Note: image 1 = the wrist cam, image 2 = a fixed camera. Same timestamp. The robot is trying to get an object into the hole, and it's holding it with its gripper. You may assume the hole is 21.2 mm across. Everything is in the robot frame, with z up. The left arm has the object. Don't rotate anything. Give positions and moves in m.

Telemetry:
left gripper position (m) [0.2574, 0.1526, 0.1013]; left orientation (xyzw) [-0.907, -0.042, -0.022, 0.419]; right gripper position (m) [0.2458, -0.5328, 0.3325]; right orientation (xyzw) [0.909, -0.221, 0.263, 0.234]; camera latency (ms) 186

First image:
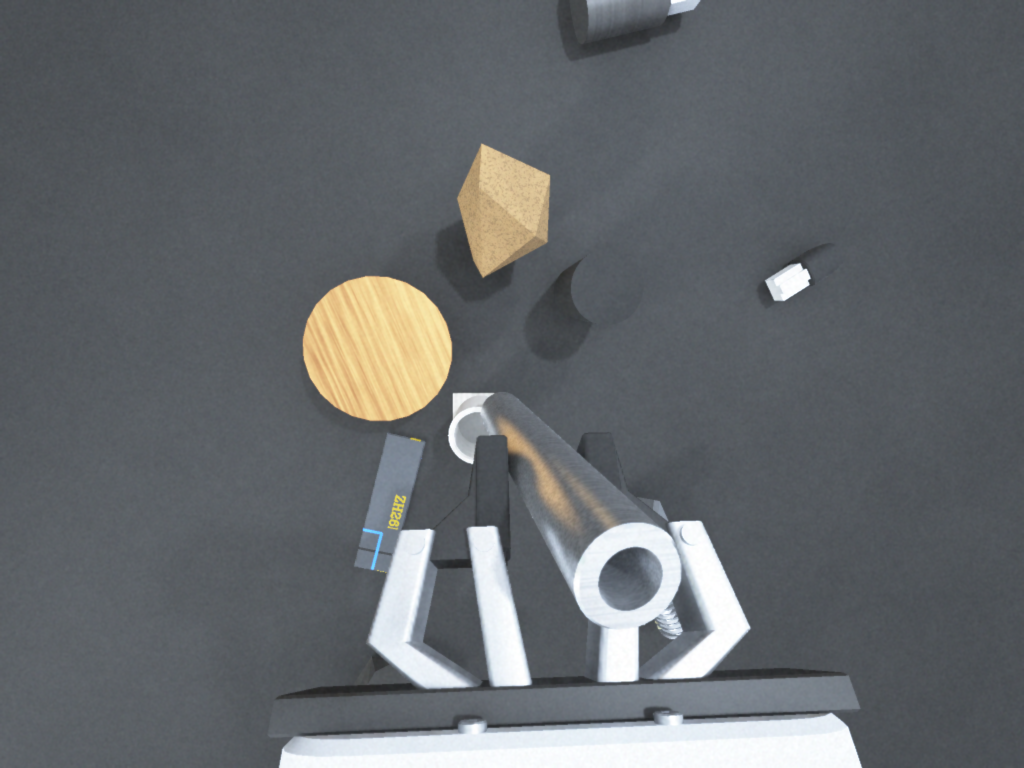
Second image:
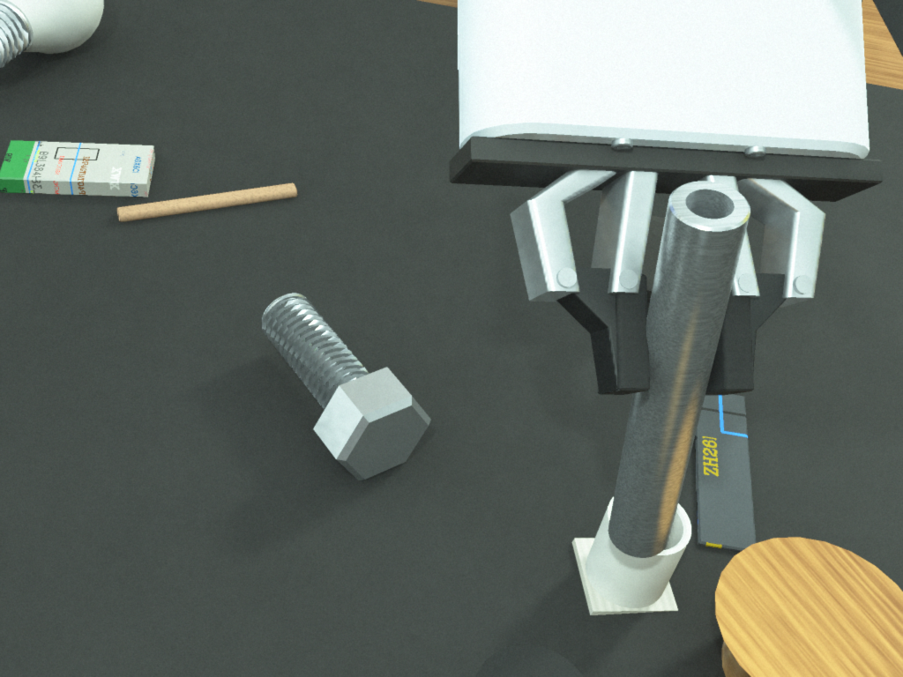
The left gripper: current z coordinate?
0.1013
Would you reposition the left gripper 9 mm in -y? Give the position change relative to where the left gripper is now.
[0.0000, -0.0090, 0.0000]
